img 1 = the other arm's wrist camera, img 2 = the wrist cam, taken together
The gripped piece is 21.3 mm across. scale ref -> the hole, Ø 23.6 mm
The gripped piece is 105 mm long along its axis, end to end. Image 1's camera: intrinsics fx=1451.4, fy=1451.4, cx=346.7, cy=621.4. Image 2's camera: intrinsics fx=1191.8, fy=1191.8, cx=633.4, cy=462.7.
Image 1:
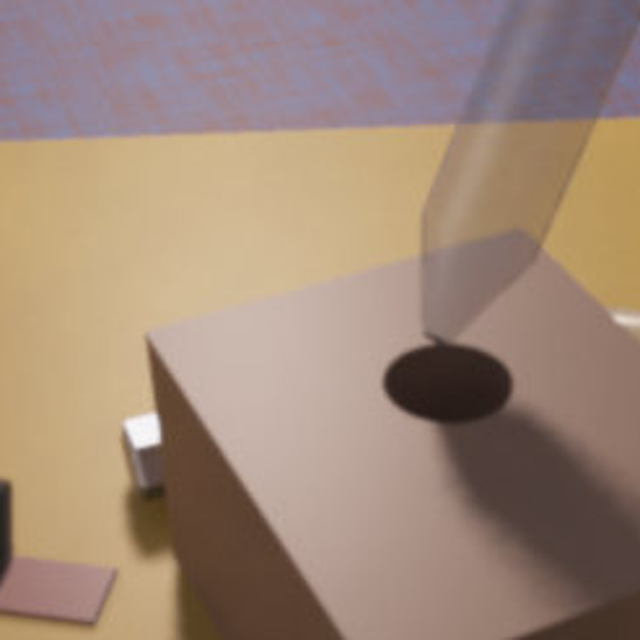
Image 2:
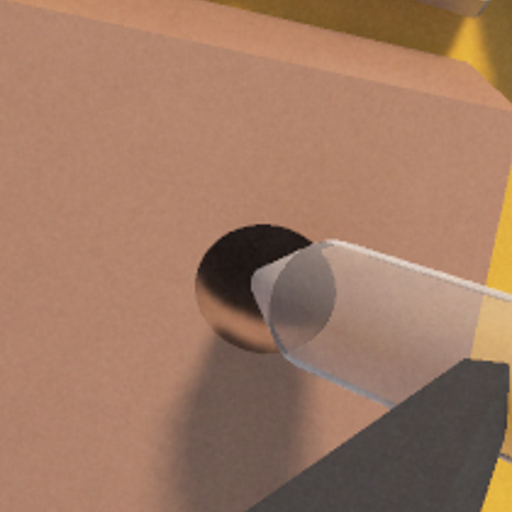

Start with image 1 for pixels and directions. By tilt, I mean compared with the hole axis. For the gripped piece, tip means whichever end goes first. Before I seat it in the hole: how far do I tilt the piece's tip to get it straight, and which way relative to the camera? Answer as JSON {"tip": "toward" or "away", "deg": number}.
{"tip": "away", "deg": 23}
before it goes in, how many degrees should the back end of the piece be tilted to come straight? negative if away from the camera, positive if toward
+23°
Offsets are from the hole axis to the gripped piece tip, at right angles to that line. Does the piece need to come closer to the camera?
Yes.
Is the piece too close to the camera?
No.
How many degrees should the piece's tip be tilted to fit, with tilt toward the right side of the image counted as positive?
20°
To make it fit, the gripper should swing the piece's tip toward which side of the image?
Right
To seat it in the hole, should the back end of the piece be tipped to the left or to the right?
left
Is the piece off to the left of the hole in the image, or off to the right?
It's off to the left.
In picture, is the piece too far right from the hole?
No
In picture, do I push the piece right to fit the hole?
Yes
